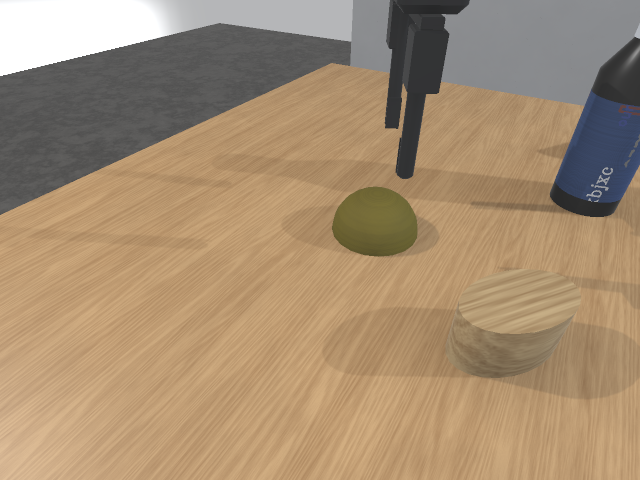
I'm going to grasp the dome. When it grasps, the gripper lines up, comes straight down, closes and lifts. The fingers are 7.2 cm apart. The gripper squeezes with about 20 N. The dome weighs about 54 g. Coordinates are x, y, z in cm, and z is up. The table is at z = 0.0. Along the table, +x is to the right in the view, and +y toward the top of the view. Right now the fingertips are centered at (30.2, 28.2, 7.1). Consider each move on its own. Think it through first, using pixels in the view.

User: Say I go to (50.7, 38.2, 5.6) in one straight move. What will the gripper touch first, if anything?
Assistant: Path of the gripper's tip: (397, 148) to (595, 117)
Height above the table: 7.1 cm to 5.6 cm
After 17.2 cm, a finger hits the bottle at (579, 140).
Answer: The bottle

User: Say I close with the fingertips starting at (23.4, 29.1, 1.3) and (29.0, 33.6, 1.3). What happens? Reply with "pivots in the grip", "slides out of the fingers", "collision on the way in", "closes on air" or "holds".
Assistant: Open fingertips: (305, 208) and (367, 180)
Their height above the table: 1.3 cm
Way in: clear.
Between the pads: nothing. They close 0.8 cm to the side of it.
Answer: closes on air

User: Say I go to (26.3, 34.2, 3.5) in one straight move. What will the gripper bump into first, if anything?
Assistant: Path of the gripper's tip: (397, 148) to (338, 156)
Height above the table: 7.1 cm to 3.5 cm
Nothing is in the way.
Answer: Nothing

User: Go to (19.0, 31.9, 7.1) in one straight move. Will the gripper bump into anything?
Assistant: Path of the gripper's tip: (397, 148) to (250, 128)
Height above the table: 7.1 cm to 7.1 cm
Nothing is in the way.
Answer: No
